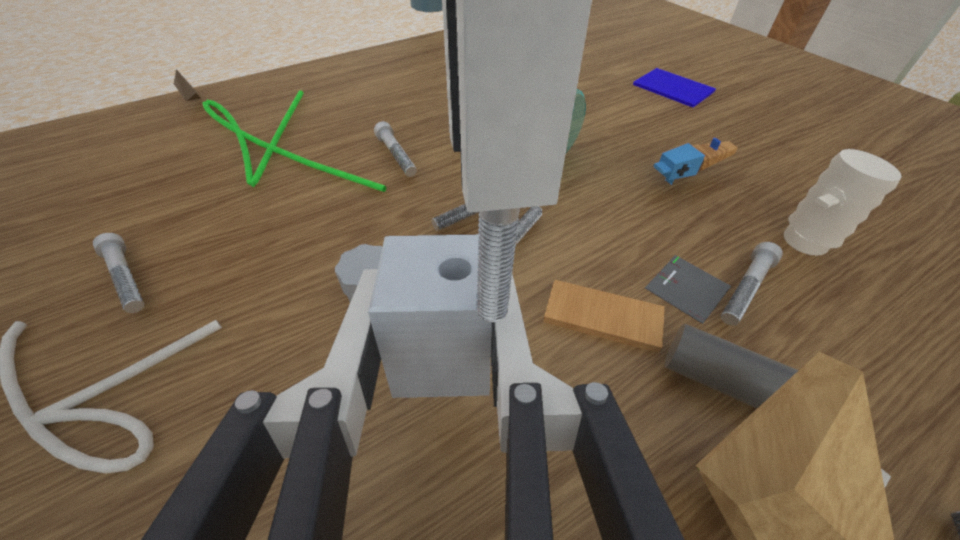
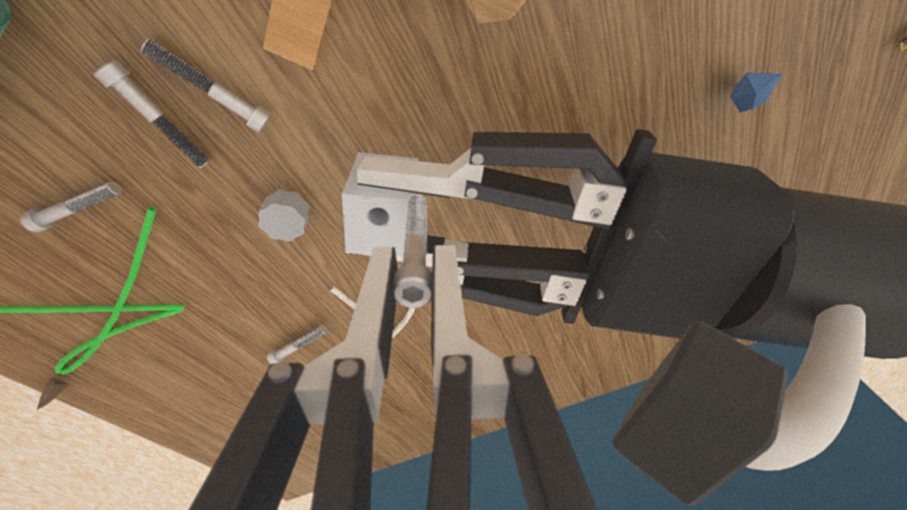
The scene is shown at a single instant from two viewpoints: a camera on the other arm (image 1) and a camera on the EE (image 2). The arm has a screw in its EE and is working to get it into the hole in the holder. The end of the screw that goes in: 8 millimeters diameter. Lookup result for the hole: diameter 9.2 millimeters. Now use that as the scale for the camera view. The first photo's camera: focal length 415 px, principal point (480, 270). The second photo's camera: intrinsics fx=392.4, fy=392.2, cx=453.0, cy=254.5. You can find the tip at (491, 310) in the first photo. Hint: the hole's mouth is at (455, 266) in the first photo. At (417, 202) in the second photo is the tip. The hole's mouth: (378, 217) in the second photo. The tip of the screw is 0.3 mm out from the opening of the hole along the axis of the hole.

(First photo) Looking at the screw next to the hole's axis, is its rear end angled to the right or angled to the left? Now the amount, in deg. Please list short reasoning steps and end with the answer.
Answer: Tip at (491, 310)
20 mm back along its center line: (496, 248)
If it were straight, that would be at (493, 248)
The difference has a component of 2.7 px to the right
At about 4.72 px/mm, that's 2.7 / 4.72 = 0.6 mm
Its rear end leans asin(0.6 / 20) = 2° that way, so its tip points to the left
So: Right, 2 degrees
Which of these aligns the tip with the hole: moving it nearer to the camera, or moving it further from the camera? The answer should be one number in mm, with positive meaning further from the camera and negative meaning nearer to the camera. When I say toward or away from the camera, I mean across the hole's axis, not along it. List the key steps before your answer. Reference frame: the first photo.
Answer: The first photo: tip at (491, 310), hole at (455, 266)
The second photo: tip at (417, 202), hole at (378, 217)
Let g be the gap along the axis, d the offset away from the first photo's camera, and s the offset to the right in the first photo
s ≈ 9.3 mm
In the first photo it looks -11.1 mm out along the axis: 0.73 g + 0.68 d - 0.04 s = -11.1
In the second photo it looks 14.3 mm across the axis (right is positive): -0.98 d - 0.18 s = 14.3
Solving: g = 0.5 mm, d = -16.3 mm
So: 16.3
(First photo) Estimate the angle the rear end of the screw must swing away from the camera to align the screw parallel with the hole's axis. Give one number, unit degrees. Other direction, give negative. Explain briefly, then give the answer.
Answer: If it were straight, the screw would be seen about 41° from end-on
It's seen about 40° from end-on
Its rear end leans 41 - 40 = 1° nearer to the camera, so its tip points further from the camera
So: 1
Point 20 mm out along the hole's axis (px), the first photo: (451, 205)
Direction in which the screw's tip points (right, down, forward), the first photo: [-0.03, 0.72, 0.70]
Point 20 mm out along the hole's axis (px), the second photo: (372, 245)
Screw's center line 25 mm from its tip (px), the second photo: (415, 236)
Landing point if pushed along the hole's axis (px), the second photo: (417, 202)
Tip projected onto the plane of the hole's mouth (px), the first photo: (491, 311)
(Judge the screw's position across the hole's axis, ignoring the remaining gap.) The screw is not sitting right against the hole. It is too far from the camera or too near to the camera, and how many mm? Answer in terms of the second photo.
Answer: Too near to the camera, by 10.9 mm.
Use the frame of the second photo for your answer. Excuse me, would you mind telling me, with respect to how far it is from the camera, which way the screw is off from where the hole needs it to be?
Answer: Too near the camera
